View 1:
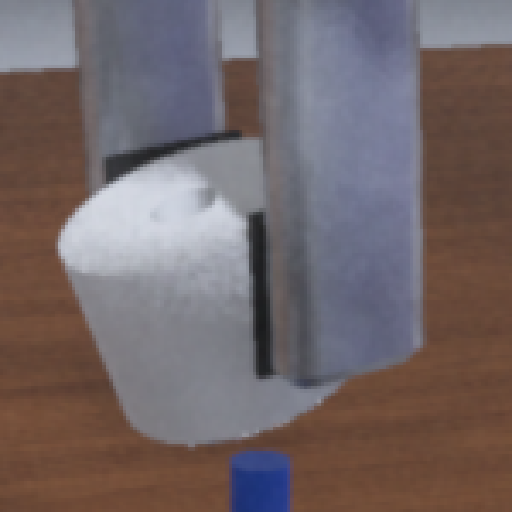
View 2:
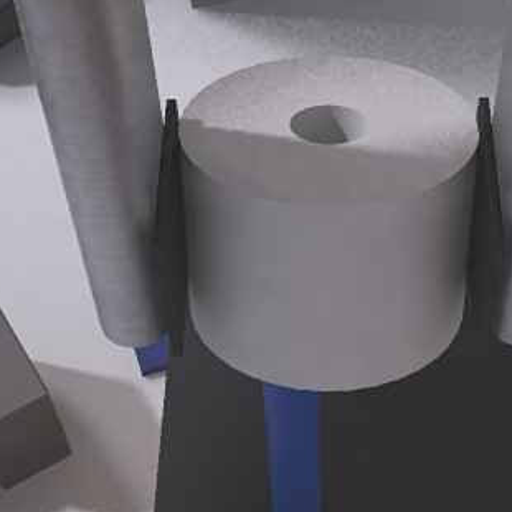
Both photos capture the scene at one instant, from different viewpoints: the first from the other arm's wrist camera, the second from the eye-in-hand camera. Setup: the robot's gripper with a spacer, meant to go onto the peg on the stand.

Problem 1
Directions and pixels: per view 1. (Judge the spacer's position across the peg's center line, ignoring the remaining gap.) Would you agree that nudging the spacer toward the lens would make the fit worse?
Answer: No
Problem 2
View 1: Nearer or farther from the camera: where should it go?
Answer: nearer
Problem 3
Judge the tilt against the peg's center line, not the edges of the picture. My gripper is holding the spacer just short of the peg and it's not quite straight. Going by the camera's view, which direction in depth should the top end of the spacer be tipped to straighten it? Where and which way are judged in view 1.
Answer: Away from the camera
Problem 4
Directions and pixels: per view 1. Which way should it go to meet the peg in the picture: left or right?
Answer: Right
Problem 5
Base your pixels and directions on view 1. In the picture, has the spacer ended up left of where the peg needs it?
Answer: Yes
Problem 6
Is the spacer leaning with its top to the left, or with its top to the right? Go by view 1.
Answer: Top to the left
